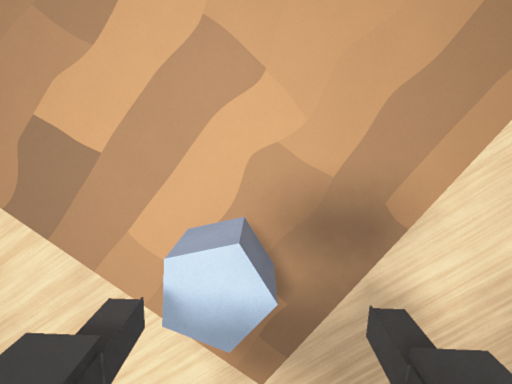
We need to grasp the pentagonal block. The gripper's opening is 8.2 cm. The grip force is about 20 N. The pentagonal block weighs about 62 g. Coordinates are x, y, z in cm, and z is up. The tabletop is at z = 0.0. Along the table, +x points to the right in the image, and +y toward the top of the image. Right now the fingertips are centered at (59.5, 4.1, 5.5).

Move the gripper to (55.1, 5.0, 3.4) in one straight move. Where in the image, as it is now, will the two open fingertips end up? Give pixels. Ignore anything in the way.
(61, 262) and (247, 269)

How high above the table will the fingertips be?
3.4 cm

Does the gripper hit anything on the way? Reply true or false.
true

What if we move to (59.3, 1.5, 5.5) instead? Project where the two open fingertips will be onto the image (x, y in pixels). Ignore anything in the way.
(142, 371) and (354, 379)

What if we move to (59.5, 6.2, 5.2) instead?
(144, 254) and (368, 262)

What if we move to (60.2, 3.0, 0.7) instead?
(193, 276) and (345, 281)
